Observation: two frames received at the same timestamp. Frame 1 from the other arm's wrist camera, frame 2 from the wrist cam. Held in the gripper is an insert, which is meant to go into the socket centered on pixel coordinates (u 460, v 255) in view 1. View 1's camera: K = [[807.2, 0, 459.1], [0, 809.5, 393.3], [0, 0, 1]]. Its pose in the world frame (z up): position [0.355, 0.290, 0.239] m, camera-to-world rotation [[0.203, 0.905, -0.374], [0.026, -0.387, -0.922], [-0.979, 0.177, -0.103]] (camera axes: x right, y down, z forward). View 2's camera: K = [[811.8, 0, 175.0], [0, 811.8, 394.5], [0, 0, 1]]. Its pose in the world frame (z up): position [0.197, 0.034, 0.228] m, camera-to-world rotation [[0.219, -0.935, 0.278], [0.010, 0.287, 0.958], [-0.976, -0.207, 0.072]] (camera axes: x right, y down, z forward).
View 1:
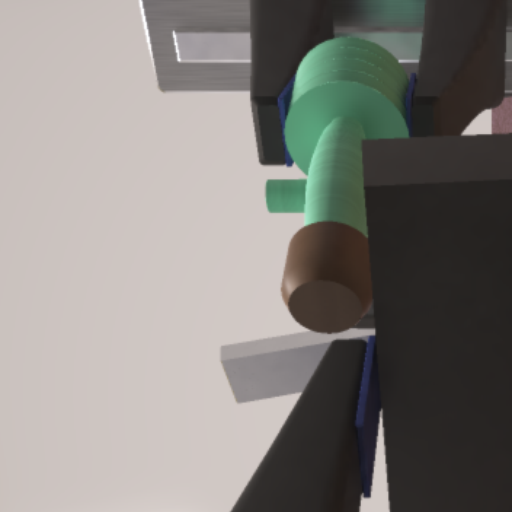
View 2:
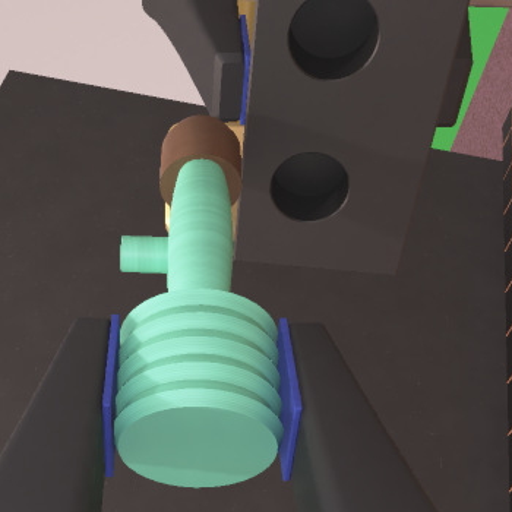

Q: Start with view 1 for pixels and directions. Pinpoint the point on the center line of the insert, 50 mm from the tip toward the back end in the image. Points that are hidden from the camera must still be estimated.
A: [347, 138]
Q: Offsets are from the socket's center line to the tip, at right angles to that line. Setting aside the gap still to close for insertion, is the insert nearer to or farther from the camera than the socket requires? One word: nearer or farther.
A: farther
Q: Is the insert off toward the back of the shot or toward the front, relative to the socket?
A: Toward the back
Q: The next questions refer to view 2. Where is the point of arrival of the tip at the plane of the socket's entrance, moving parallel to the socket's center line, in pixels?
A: [202, 137]
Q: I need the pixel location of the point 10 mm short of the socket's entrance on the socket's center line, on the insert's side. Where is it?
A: [309, 215]
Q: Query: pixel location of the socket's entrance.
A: [309, 188]
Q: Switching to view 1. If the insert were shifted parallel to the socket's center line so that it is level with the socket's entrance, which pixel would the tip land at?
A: [325, 313]
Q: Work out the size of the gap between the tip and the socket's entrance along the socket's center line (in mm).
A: 1.5 mm
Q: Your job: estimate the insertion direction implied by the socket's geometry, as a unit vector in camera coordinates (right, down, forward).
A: [0.12, 0.62, -0.77]
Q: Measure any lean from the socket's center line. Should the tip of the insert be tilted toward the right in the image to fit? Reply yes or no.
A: yes
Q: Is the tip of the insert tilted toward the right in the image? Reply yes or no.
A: no
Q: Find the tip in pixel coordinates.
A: [325, 307]
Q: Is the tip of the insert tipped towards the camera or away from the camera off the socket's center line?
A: away
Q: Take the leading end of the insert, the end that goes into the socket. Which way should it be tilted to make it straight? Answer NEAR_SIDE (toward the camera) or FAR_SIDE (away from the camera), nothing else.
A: NEAR_SIDE
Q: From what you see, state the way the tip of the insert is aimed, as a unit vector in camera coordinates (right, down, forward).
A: [0.02, 0.76, -0.65]
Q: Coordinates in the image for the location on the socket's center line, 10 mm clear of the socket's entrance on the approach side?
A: [453, 225]
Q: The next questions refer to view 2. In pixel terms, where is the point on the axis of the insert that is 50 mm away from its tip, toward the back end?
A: [198, 344]
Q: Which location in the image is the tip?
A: [201, 141]
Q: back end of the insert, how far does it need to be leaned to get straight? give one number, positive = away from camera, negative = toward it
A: -11°
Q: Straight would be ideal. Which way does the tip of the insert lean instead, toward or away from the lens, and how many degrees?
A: Toward the lens, 11°
